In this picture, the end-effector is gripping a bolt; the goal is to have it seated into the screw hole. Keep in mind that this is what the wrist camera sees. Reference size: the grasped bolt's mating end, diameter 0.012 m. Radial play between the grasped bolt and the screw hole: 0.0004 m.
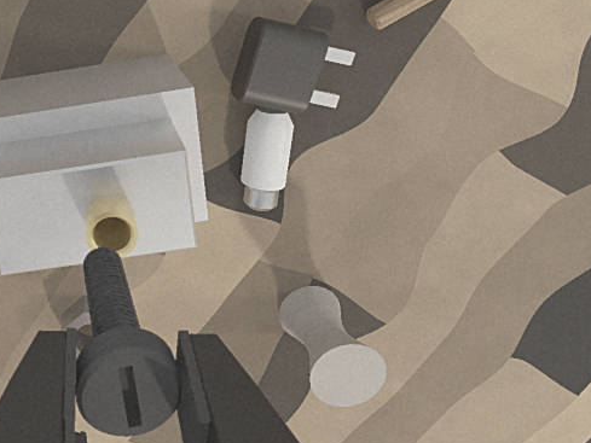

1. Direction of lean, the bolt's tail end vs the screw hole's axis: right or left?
right

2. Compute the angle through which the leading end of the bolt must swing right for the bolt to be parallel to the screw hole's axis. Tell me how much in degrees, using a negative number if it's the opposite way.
4

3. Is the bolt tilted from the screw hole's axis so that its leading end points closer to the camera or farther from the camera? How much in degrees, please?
0°
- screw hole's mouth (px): x=112, y=235
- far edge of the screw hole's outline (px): x=113, y=252
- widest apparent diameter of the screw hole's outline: 39 px
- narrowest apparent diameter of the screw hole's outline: 35 px
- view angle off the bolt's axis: 31°
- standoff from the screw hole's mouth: 17.3 mm
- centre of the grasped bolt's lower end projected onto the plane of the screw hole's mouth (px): x=100, y=236
